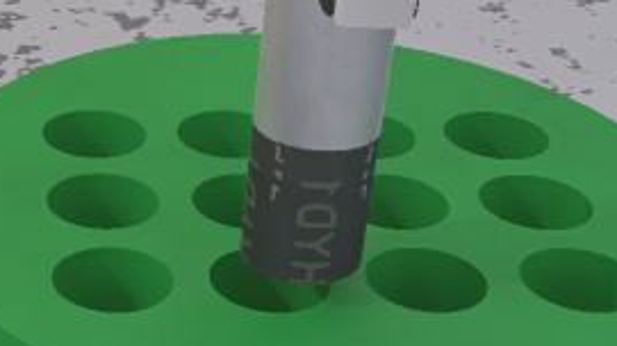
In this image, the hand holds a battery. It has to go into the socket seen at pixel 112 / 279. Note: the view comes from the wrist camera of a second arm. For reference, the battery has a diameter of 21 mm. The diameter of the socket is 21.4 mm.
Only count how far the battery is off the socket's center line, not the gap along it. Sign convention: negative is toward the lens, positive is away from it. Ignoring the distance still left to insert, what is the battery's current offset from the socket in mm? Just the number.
5.4

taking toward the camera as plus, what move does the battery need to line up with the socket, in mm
+5.4 mm

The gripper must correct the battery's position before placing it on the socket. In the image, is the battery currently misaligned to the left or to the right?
To the right
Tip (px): (300, 255)
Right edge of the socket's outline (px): (173, 284)
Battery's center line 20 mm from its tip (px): (313, 151)
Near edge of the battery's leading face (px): (300, 285)
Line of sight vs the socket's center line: 58°
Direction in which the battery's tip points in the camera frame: [-0.02, 0.85, 0.53]
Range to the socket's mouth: 27.4 cm
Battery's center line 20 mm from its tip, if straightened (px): (313, 152)
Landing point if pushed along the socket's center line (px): (297, 278)
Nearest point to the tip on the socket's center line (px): (114, 255)
